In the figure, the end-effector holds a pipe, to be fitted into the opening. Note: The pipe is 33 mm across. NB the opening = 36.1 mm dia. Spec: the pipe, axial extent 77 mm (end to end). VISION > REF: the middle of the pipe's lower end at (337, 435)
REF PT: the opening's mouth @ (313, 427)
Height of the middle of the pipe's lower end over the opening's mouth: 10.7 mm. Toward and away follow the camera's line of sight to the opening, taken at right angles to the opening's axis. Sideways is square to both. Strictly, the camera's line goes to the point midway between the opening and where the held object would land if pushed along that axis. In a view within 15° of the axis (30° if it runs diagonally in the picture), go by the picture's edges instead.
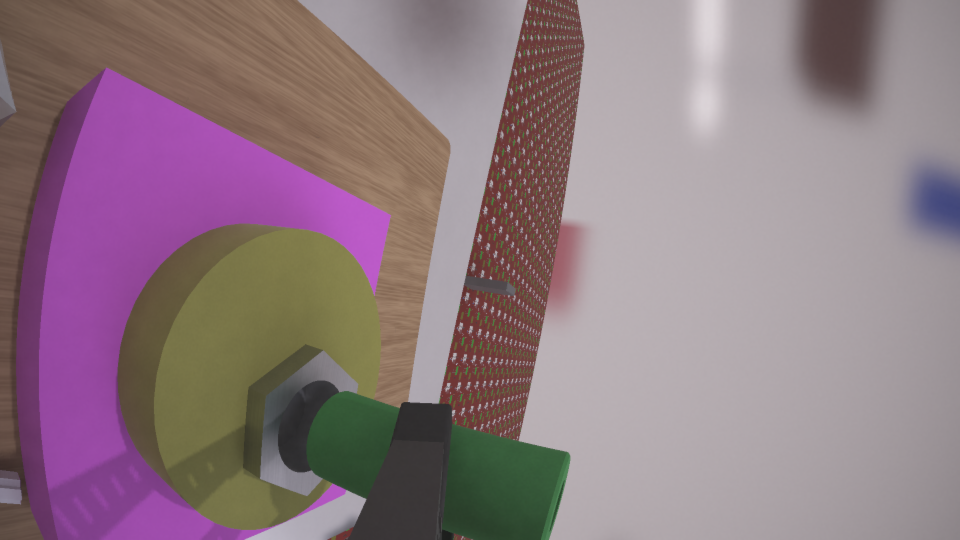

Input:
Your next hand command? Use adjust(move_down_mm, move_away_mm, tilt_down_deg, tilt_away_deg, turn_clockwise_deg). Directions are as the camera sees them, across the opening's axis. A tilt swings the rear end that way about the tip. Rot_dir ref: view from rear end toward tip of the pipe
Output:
adjust(0.9, -0.8, 0, 0, 0)
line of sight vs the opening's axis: 53.3°
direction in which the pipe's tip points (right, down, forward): [-0.93, -0.13, 0.34]
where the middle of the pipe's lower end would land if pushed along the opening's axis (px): (315, 425)
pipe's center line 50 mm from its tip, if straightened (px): (470, 483)
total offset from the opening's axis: 1 mm
